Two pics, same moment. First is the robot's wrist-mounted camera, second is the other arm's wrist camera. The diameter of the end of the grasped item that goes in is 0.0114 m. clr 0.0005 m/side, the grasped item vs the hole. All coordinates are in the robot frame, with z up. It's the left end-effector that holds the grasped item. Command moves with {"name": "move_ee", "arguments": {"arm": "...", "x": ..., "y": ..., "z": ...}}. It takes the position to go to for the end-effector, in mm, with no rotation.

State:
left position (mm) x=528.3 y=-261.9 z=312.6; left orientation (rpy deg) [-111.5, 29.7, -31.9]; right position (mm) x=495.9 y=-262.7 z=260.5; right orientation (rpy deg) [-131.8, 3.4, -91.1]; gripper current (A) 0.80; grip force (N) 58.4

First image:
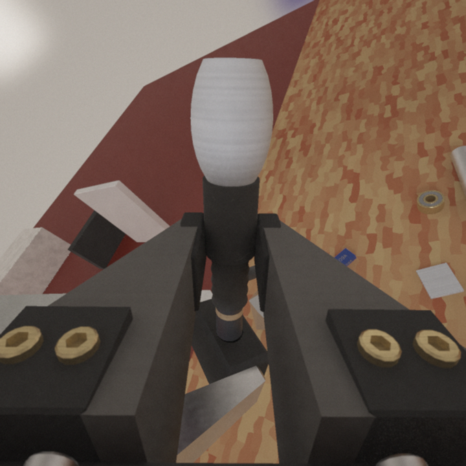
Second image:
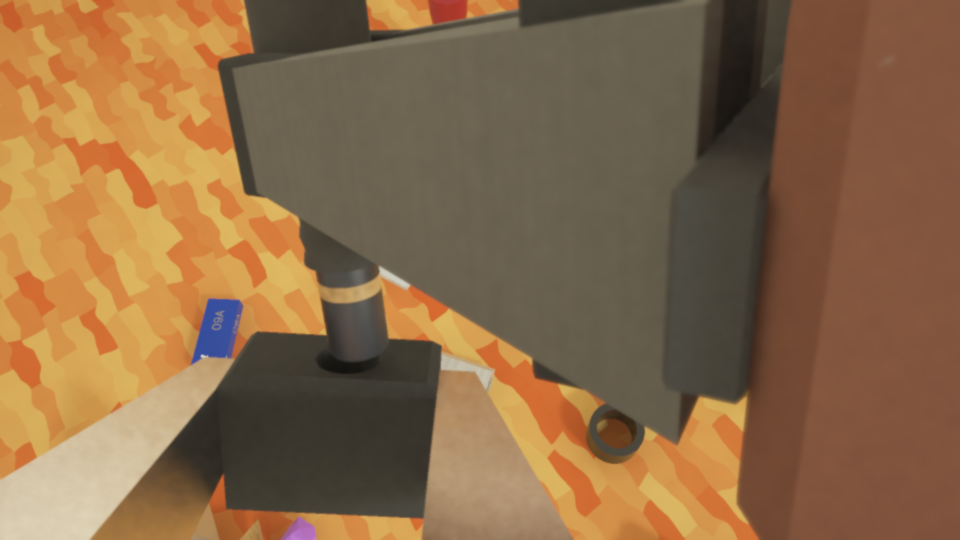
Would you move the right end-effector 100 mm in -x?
{"name": "move_ee", "arguments": {"arm": "right", "x": 395.9, "y": -262.7, "z": 260.5}}
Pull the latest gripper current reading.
0.80 A
